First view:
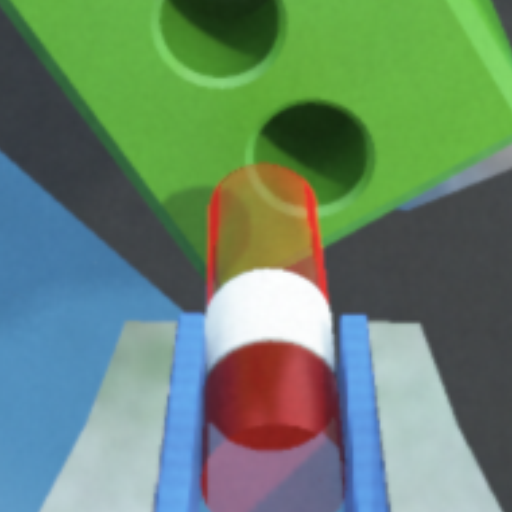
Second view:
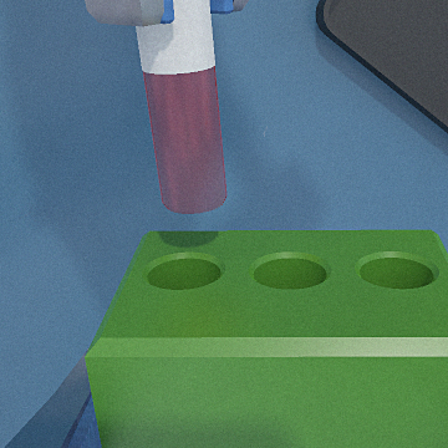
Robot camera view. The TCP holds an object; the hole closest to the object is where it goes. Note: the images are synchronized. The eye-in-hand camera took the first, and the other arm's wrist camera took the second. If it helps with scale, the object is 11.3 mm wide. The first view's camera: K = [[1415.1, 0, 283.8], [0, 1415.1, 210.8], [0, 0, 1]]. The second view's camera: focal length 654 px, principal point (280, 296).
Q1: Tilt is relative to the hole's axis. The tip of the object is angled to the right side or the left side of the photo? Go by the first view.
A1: It is angled to the left side.
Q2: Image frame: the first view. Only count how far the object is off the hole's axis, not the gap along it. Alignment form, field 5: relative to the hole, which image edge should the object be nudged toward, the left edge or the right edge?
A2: Right edge
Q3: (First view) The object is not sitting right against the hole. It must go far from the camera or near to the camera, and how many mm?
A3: Near to the camera, by 1 mm.
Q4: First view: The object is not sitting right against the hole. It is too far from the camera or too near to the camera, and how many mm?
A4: Too far from the camera, by 1 mm.
